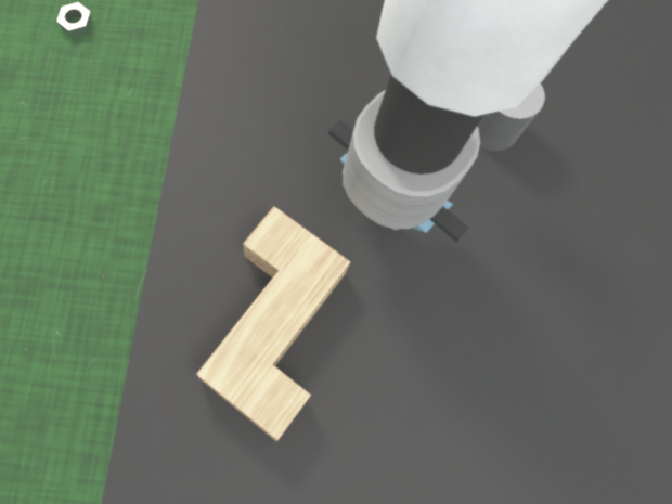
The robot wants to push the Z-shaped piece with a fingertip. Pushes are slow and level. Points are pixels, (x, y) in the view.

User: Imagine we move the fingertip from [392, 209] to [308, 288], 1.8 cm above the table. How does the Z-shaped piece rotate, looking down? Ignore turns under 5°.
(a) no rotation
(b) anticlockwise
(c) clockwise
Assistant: a
